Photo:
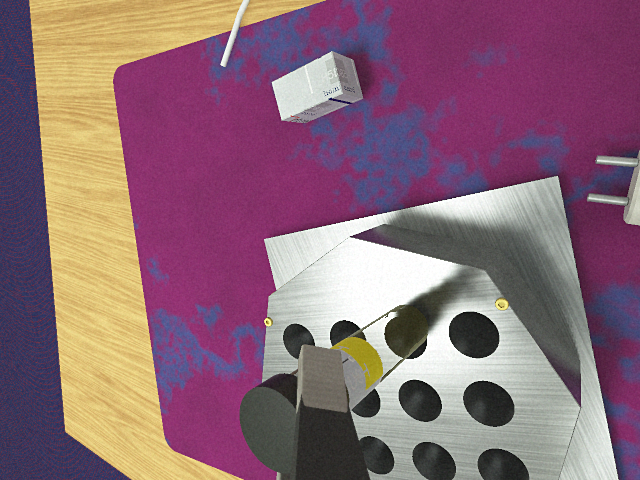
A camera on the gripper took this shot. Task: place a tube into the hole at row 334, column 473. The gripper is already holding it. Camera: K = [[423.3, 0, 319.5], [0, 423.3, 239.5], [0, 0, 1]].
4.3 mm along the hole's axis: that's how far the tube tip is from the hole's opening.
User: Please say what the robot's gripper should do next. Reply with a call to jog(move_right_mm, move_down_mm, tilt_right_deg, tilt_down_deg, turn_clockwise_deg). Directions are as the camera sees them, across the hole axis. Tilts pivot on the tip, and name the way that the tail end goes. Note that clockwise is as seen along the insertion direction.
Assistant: jog(32.4, -0.4, 3, 2, 0)
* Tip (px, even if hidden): [407, 325]
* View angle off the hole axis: 25 degrees
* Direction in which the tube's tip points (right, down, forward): [0.55, -0.13, 0.82]
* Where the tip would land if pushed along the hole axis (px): [410, 322]
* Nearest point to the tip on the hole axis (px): [471, 338]
